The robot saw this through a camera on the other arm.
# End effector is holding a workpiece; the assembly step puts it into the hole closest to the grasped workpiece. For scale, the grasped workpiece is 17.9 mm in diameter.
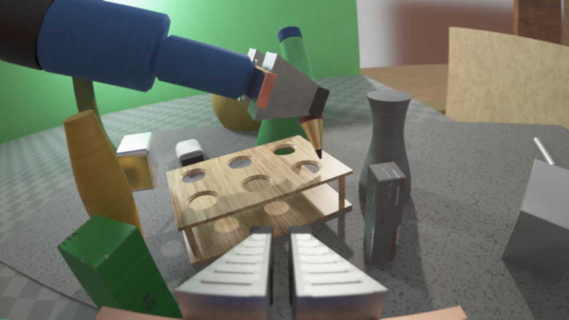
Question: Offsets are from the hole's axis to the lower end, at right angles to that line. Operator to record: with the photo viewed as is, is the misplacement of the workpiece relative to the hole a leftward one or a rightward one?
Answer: Rightward
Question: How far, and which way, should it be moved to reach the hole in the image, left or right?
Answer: 10.4 mm left
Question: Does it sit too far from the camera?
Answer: No.
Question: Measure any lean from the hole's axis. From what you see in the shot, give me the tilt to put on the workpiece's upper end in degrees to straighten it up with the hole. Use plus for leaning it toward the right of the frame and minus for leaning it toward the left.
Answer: 9°
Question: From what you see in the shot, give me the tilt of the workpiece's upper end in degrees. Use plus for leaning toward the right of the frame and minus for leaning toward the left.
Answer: -9°
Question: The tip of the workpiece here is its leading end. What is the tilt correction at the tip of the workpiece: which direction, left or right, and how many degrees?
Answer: Left, 9°
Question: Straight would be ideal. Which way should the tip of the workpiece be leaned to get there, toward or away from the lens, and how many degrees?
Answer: Away from the lens, 31°
